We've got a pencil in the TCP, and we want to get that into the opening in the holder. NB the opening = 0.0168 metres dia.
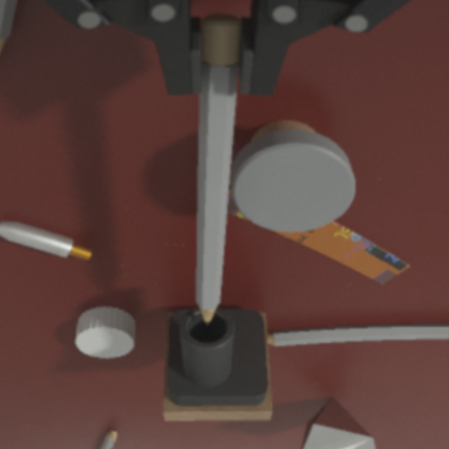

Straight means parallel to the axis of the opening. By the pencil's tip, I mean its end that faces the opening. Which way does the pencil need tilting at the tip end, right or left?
Right
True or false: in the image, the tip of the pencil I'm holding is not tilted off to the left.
False
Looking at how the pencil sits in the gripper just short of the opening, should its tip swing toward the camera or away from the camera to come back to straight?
Its tip should swing 2° away from the camera.
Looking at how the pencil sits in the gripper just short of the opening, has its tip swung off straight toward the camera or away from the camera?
Its tip has swung 2° toward the camera.
